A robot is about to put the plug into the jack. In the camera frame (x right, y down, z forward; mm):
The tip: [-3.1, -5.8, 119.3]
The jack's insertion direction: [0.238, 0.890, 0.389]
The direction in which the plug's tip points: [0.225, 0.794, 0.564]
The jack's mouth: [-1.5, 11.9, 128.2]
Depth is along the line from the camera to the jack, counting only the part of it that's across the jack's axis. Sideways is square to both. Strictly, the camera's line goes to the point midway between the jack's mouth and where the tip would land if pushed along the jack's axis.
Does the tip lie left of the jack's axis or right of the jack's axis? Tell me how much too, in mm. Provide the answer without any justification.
right, 2.9 mm

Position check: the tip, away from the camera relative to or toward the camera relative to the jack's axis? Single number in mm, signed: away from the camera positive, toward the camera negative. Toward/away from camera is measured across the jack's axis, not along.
-1.5

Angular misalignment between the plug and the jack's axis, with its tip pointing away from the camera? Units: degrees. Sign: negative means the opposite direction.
11.4
